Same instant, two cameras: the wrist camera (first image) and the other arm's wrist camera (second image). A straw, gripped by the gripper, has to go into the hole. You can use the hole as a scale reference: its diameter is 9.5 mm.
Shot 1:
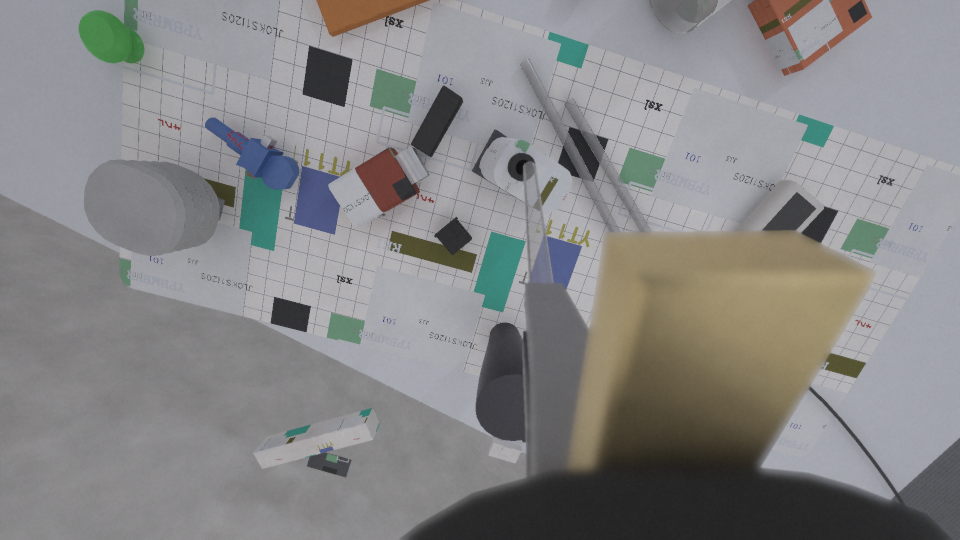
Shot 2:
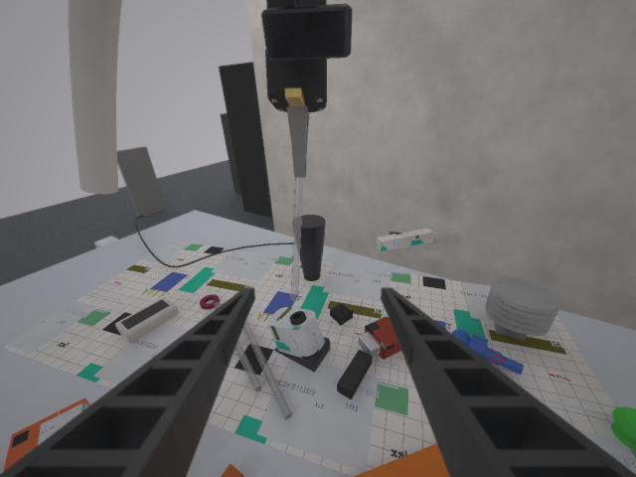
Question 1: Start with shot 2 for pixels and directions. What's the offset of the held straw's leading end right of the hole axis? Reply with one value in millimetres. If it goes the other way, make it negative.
3.2

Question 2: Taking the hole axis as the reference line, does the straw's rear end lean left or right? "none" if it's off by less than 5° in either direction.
right

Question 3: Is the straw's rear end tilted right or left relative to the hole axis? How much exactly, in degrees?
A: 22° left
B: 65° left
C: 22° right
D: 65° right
C

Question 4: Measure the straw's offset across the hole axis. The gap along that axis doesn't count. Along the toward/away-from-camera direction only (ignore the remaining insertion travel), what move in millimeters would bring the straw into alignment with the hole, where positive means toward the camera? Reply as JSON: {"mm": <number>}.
{"mm": -3.7}

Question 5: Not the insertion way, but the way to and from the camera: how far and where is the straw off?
3.7 mm too close to the camera

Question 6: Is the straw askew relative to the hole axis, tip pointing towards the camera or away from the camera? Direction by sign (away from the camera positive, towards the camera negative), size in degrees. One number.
-5

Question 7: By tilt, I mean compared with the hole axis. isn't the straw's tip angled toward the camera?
yes
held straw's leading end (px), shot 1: (529, 168)
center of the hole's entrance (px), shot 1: (523, 167)
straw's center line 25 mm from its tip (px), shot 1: (531, 185)
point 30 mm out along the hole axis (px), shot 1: (543, 175)
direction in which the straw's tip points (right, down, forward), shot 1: [0.07, -0.57, 0.82]
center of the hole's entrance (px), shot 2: (297, 316)
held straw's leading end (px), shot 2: (294, 299)
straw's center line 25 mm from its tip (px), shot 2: (295, 274)
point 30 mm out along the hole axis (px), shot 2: (287, 291)
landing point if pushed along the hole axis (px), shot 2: (300, 316)
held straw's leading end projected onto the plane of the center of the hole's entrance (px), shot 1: (516, 163)

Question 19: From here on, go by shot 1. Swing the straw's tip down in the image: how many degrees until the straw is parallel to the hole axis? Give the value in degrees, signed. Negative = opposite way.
17

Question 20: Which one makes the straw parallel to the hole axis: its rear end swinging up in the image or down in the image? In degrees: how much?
17° up

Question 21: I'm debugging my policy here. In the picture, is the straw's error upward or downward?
Upward
